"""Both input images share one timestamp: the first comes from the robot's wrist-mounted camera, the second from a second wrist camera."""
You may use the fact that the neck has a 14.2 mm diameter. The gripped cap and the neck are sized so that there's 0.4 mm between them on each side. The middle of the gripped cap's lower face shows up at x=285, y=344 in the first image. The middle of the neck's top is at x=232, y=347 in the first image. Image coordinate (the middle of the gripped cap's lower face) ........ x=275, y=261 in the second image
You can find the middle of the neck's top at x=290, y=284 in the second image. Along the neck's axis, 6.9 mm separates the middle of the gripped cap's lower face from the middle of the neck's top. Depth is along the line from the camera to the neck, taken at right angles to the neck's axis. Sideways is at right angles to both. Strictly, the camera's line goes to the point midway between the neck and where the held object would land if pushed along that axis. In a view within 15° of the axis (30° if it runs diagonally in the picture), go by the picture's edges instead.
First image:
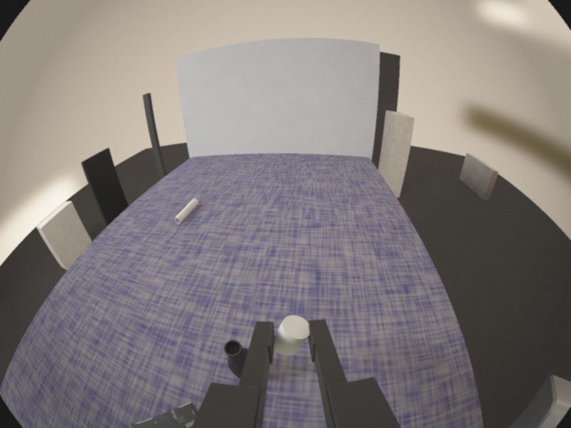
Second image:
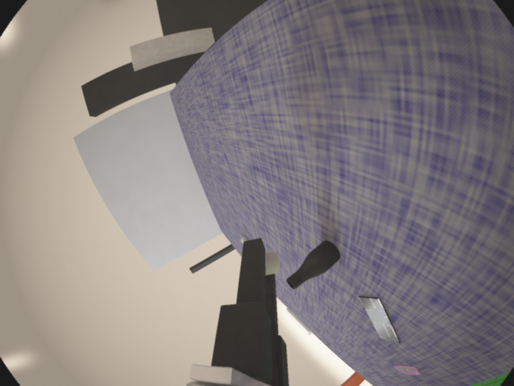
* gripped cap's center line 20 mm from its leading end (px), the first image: x=294, y=329
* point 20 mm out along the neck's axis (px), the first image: x=225, y=337
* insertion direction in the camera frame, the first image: [0.02, 0.82, 0.57]
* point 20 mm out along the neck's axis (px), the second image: x=274, y=296
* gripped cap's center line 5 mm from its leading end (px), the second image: x=269, y=263
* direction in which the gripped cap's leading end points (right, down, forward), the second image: [0.93, -0.08, 0.35]
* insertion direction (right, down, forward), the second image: [0.81, -0.45, 0.38]
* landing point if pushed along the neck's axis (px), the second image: x=281, y=257
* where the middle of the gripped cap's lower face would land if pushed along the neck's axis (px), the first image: x=285, y=347

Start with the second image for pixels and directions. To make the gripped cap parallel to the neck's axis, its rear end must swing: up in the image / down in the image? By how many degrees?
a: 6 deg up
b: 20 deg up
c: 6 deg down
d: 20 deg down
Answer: d

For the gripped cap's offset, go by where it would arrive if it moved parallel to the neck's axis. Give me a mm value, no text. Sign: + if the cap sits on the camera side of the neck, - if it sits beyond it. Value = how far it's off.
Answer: 30.6

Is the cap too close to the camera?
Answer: Yes.

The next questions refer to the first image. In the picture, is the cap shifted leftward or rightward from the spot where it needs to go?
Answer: It's shifted rightward.

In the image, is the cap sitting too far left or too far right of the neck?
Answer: Right
